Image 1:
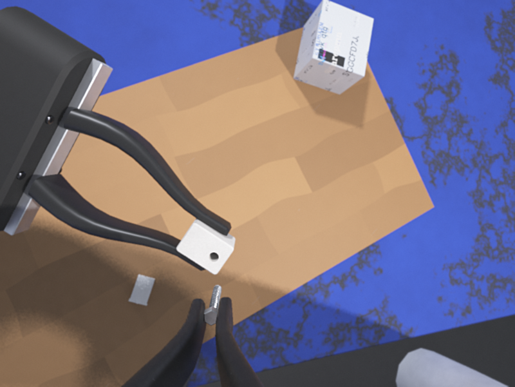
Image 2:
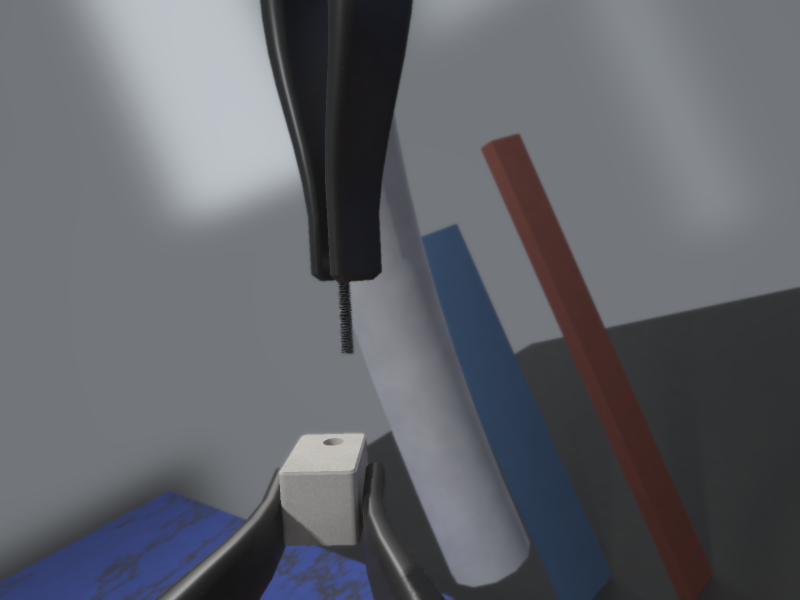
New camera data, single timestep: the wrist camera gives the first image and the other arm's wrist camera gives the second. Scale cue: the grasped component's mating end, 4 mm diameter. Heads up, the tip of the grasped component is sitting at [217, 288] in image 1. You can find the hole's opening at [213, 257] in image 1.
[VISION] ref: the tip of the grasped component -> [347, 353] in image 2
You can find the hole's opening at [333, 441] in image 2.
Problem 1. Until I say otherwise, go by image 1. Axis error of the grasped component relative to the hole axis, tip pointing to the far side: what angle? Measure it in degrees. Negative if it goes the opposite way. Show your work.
Tip at [217, 288]
20 mm back along its center line: [213, 309]
If it were straight, that would be at [212, 309]
The difference has a component of 0.1 px to the far side
At about 2.19 px/mm, that's 0.1 / 2.19 = 0.0 mm
Its tail end leans asin(0.0 / 20) = 0° that way
Answer: 0

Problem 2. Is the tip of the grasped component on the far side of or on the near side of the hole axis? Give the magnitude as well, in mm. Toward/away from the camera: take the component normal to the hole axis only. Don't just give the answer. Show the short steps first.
Image 1: tip at [217, 288], hole at [213, 257]
Image 2: tip at [347, 353], hole at [333, 441]
Let g be the gap along the axis, d the offset away from image 1's camera, and s the offset to the right in image 1
s ≈ 6.3 mm
In image 1 it looks 13.6 mm out along the axis: 0.36 g + 0.93 d - 0.04 s = 13.6
In image 2 it looks 23.5 mm out along the axis: 0.94 g + 0.05 d + 0.34 s = 23.5
Solving: g = 22.4 mm, d = 6.2 mm
Answer: Far side, 6.2 mm

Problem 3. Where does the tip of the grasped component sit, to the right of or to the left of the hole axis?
Right

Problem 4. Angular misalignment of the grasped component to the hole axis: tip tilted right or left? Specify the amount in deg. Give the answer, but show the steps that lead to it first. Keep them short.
Tip at [217, 288]
20 mm back along its center line: [213, 309]
If it were straight, that would be at [212, 309]
The difference has a component of 0.7 px right
At about 2.34 px/mm, that's 0.7 / 2.34 = 0.3 mm
Its tail end leans asin(0.3 / 20) = 1° that way, so its tip points left
Answer: Left, 1°
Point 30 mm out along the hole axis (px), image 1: [206, 280]
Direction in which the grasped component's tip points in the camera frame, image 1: [-0.02, -0.17, 0.99]
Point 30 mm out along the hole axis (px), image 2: [327, 332]
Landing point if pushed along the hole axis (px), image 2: [351, 431]
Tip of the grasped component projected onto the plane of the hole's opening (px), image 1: [222, 270]

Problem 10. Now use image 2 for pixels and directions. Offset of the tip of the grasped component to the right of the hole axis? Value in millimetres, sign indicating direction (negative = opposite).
5.1

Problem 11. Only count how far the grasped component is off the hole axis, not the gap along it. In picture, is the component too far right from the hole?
Yes
